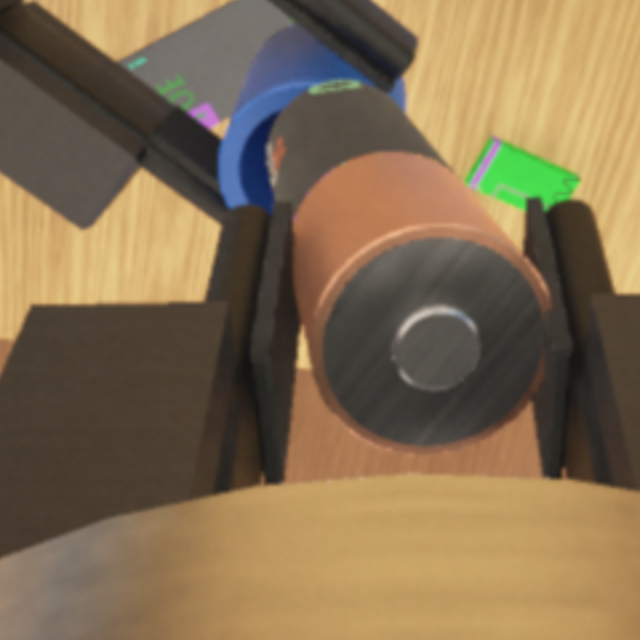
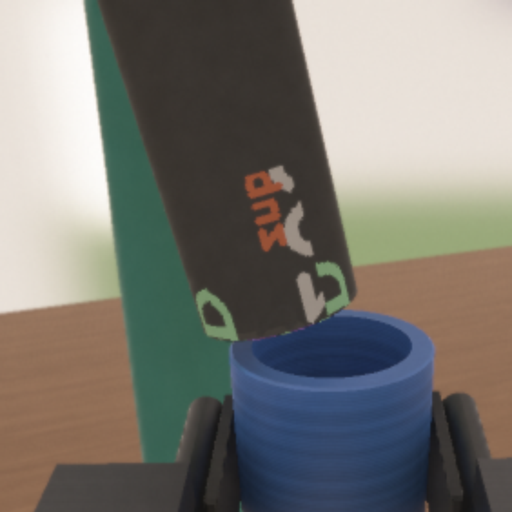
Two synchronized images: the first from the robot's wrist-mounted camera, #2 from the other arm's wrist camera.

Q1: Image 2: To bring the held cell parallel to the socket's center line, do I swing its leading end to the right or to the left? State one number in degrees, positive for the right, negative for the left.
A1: -12.4
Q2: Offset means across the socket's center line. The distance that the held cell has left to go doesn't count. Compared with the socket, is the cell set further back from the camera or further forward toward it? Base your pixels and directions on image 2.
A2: Further back
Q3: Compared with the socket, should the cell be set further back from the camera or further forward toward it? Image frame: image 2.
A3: Further forward
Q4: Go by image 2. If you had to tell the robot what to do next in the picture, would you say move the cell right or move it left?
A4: I'd say move it right.
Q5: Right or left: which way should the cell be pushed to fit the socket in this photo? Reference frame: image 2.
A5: It should be pushed to the right.
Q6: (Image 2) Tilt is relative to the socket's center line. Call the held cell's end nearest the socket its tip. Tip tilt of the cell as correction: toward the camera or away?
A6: As correction, the tip should be tilted 2.2° away from the camera.
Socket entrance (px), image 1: (312, 173)
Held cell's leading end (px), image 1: (342, 154)
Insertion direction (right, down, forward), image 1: [-0.02, -0.46, 0.89]
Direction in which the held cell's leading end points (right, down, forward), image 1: [-0.18, -0.32, 0.93]
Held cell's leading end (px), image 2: (280, 310)
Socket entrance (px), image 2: (331, 344)
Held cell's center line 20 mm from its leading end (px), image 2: (238, 155)
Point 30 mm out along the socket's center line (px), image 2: (328, 102)
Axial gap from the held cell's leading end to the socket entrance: 4.6 mm
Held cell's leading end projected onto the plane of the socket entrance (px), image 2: (282, 343)
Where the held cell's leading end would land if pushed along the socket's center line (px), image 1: (343, 142)
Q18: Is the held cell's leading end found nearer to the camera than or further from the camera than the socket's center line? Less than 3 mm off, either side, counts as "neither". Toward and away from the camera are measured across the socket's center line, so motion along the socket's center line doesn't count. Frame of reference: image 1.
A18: Nearer
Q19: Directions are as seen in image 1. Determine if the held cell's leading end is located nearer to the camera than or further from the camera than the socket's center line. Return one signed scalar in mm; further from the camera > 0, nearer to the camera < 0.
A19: -5.6
